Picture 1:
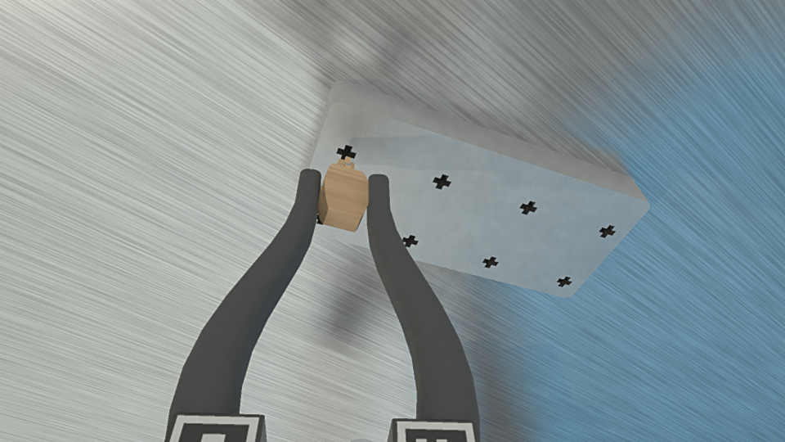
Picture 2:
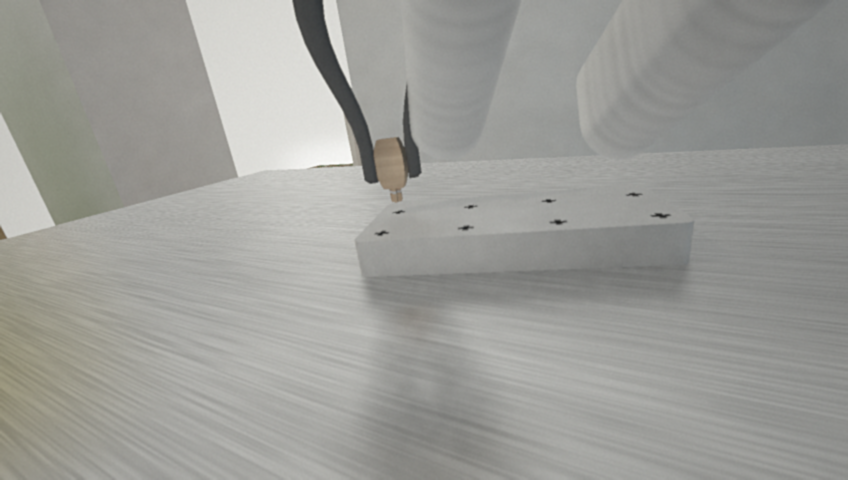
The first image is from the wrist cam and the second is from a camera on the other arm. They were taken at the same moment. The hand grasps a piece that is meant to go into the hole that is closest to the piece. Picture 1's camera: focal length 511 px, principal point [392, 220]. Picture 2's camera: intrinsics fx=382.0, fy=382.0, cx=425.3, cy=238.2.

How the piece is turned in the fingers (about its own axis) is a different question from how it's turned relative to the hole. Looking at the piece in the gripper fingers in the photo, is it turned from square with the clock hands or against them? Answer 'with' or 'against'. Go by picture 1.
with

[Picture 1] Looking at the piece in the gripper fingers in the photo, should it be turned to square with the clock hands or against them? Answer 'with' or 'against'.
against
